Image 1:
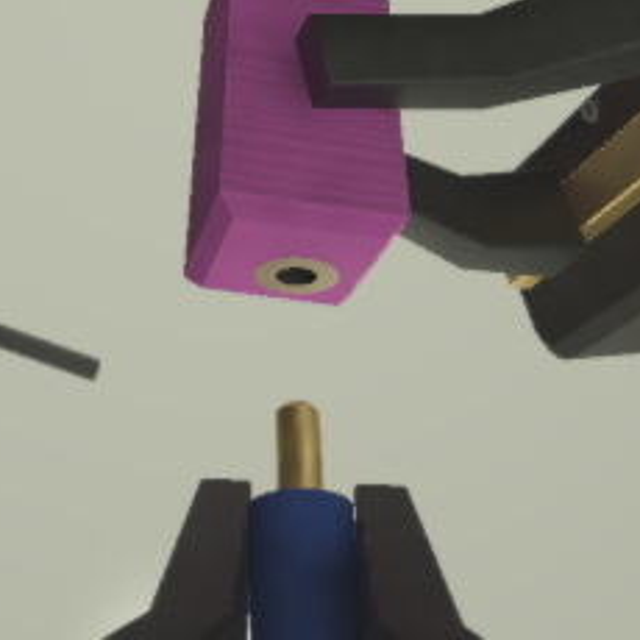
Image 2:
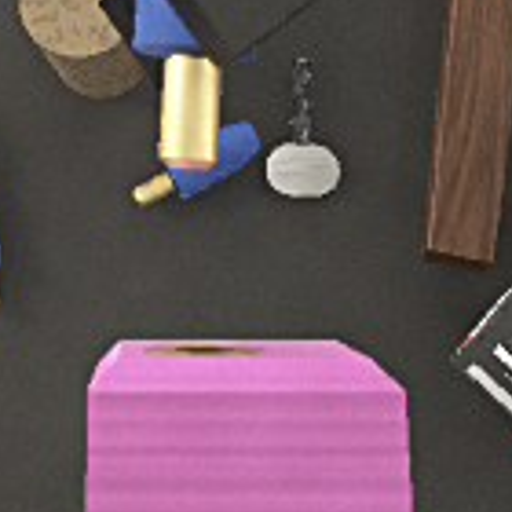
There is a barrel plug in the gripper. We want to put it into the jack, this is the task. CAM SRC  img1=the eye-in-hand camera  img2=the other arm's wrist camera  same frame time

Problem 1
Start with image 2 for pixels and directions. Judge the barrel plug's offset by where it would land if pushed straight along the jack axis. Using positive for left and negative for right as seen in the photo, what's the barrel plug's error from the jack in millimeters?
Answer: +1.4 mm

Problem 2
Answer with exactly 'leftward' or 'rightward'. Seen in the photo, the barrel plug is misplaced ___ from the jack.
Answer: leftward

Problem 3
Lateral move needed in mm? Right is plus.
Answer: 1.4 mm

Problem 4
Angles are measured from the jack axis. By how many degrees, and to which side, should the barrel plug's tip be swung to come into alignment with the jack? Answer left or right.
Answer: 4.2 degrees, right

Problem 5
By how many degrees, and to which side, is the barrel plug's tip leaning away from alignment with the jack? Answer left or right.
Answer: 4.2 degrees, left
